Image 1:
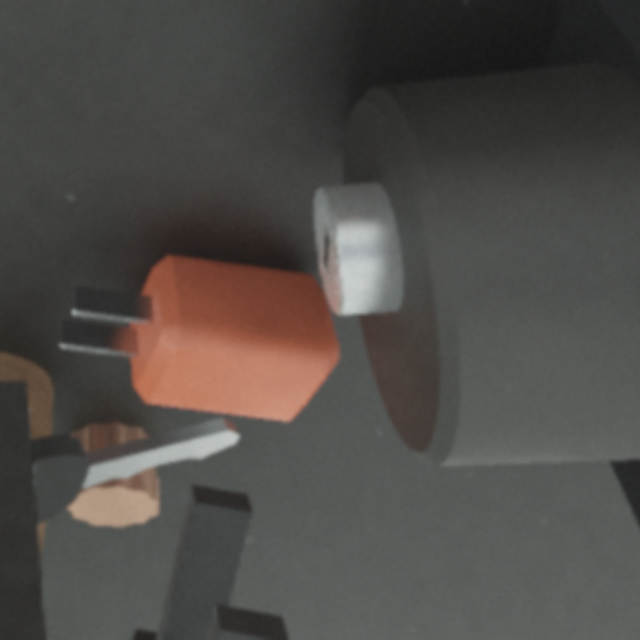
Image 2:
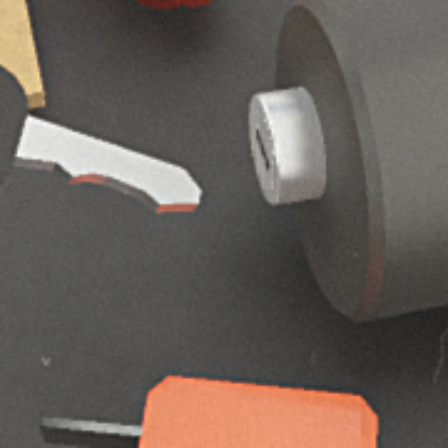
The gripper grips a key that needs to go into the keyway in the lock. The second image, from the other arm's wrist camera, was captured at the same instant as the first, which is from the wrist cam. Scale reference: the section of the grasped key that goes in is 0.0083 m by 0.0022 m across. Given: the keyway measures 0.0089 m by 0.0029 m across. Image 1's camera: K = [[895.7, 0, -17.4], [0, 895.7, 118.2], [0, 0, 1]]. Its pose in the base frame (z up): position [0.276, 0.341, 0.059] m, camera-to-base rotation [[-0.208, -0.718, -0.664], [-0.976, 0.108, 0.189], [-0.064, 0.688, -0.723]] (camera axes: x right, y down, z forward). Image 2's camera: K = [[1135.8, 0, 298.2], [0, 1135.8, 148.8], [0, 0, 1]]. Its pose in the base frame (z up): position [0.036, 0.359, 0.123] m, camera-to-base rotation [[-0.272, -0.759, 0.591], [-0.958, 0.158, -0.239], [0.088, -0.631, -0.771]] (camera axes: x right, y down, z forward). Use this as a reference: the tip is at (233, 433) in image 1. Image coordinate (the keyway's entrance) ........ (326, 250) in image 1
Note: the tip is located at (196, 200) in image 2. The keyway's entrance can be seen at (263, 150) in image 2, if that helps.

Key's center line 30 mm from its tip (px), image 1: (63, 477)
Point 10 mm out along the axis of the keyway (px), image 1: (261, 255)
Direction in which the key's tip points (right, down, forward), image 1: [0.95, -0.12, 0.30]
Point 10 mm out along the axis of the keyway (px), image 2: (207, 159)
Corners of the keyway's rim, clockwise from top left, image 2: (257, 126), (270, 164), (268, 174), (256, 136)
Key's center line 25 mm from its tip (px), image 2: (34, 146)
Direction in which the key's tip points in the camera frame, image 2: [0.90, 0.32, 0.30]
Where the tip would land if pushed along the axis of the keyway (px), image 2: (306, 181)
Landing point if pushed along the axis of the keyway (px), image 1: (345, 428)
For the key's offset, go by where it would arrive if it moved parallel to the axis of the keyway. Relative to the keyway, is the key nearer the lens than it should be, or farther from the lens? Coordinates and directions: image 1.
Farther
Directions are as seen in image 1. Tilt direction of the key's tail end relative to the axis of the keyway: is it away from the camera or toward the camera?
Toward
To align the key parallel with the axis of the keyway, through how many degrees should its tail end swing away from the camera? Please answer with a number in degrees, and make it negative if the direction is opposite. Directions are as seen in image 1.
+27
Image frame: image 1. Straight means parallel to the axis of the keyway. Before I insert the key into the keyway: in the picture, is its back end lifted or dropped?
Dropped
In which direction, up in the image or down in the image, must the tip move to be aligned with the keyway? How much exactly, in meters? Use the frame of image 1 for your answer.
Up, 0.0273 m
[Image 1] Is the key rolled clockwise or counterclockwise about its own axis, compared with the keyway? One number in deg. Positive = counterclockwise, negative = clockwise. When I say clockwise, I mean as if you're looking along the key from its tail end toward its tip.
-2
